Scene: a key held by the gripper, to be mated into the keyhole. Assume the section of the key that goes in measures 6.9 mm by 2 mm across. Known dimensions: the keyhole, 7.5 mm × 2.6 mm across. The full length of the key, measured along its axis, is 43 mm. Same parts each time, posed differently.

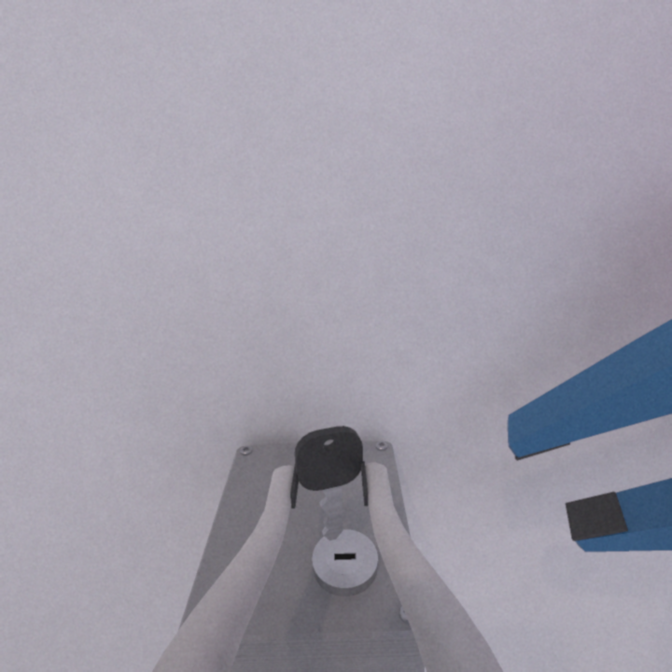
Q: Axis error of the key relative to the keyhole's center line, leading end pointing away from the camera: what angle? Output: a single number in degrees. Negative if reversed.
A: 0.0

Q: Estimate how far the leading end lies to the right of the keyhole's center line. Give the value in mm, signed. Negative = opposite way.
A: -4.0

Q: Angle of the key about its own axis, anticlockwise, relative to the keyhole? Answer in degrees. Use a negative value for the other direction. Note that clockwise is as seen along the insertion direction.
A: 15.4
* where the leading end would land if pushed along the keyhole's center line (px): [333, 557]
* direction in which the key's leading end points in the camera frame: [0.02, 0.91, 0.41]

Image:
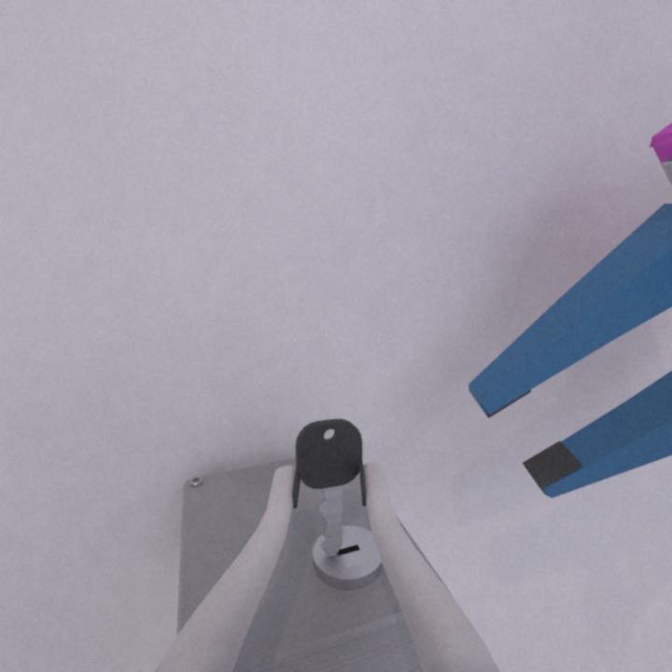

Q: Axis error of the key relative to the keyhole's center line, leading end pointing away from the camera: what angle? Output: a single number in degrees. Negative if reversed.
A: -8.0

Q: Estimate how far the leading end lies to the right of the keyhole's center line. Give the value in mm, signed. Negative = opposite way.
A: -5.4

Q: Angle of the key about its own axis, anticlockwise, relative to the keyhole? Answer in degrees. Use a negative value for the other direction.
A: -0.6
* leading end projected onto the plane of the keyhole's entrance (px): [330, 555]
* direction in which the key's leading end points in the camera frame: [0.01, 0.99, 0.12]

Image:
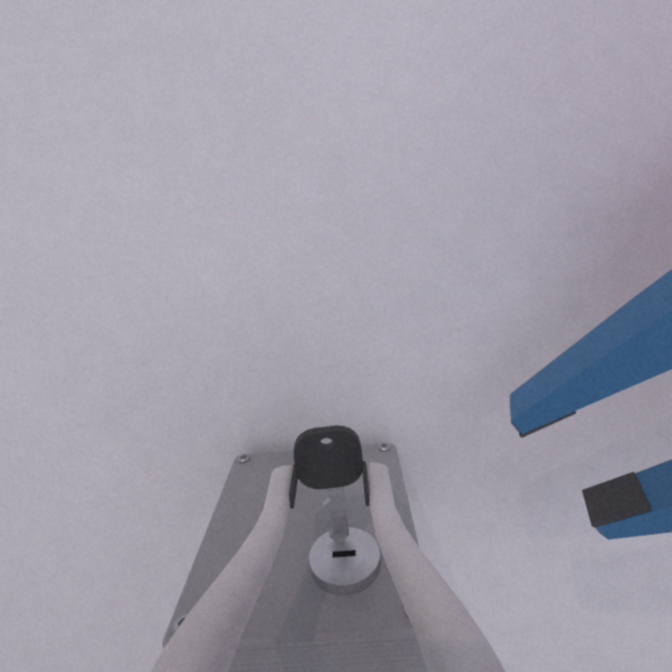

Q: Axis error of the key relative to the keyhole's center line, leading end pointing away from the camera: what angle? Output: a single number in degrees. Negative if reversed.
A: 3.0

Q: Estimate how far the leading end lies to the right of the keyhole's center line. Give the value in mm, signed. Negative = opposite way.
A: -1.0

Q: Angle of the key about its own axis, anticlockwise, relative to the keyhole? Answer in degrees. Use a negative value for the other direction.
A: 3.0
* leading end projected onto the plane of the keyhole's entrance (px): [339, 540]
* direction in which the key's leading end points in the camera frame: [0.10, 0.93, 0.36]

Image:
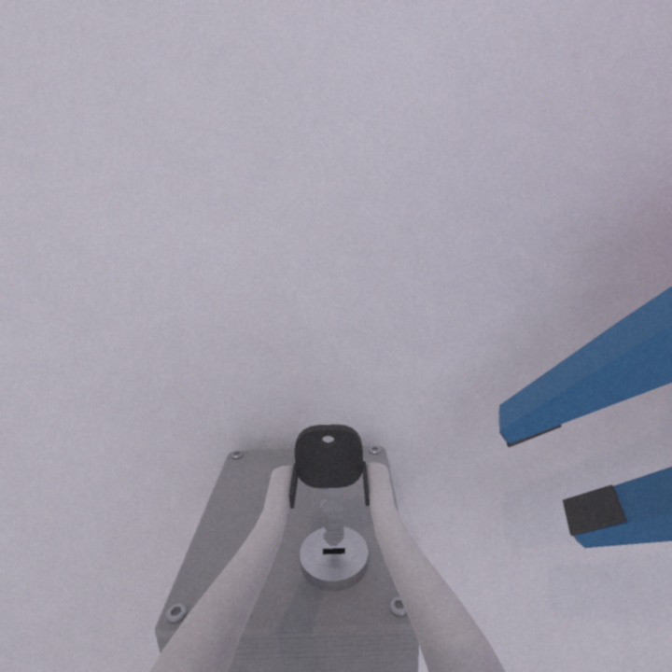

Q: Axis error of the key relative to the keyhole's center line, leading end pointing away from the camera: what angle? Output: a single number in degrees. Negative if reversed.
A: 0.0

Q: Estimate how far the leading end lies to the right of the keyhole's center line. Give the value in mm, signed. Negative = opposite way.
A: 0.0

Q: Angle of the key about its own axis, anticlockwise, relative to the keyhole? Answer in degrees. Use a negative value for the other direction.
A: 0.0
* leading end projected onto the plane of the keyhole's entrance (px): [333, 551]
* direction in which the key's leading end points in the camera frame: [0.04, 0.95, 0.32]

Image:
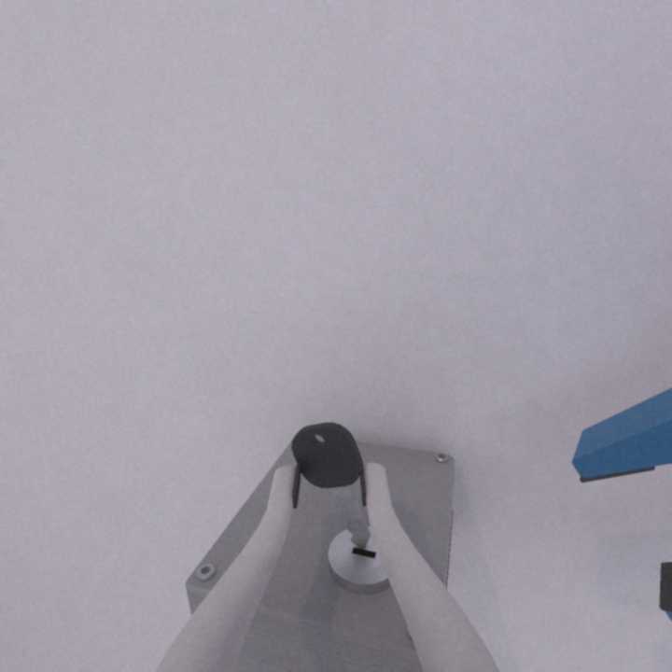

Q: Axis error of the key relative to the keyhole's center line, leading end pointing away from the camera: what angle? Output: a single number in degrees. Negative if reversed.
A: -5.9

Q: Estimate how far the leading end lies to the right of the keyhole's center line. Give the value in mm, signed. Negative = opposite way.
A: -0.2

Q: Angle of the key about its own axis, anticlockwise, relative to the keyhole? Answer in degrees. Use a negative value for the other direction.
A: -1.4
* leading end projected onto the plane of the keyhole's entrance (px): [363, 546]
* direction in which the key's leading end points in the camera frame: [0.35, 0.92, 0.19]
